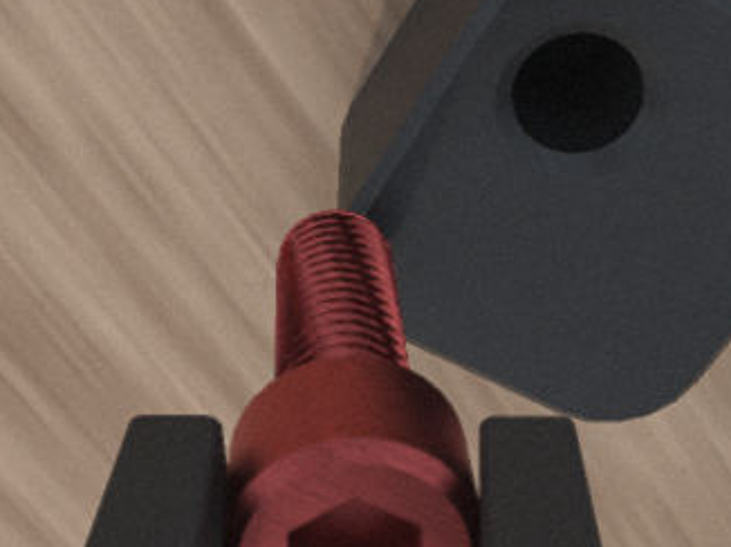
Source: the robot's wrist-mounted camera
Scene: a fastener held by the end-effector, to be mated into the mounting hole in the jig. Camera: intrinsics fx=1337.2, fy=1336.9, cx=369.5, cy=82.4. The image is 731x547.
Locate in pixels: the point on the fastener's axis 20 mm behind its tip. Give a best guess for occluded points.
[341, 363]
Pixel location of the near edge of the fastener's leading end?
[326, 208]
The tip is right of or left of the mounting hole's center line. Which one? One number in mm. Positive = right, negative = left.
-26
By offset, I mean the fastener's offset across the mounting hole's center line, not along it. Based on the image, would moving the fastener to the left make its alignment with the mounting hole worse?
Yes
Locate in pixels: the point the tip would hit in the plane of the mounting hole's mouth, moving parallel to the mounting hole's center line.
[335, 247]
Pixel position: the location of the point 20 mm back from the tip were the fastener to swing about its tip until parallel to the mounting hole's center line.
[329, 379]
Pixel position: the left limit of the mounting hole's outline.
[513, 110]
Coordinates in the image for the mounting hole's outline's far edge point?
[585, 161]
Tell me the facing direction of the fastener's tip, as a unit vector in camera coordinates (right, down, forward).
[-0.06, -0.33, 0.94]
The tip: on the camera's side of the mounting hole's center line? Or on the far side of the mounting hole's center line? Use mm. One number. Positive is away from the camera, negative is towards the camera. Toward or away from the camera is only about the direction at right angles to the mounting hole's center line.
13
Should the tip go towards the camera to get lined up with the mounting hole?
Yes
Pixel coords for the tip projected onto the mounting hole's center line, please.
[584, 112]
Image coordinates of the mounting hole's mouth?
[581, 102]
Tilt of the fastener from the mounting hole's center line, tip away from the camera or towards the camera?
Away
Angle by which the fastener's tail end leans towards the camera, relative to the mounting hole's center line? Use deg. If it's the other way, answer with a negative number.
4.2
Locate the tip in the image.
[334, 259]
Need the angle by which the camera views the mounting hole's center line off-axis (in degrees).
26.5
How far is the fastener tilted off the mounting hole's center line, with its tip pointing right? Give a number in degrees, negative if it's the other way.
-3.7
